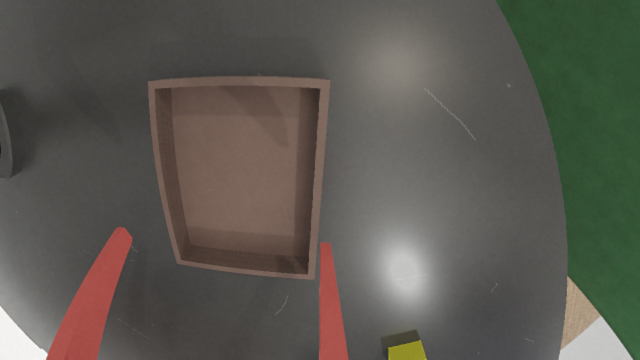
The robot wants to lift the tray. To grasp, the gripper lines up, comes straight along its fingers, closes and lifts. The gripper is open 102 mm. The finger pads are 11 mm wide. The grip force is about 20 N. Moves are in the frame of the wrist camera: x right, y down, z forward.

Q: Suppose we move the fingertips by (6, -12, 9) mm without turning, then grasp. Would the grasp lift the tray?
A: No

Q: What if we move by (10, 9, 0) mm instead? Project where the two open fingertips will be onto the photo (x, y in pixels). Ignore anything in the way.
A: (144, 250) and (343, 266)

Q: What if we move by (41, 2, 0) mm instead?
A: (191, 242) and (408, 249)
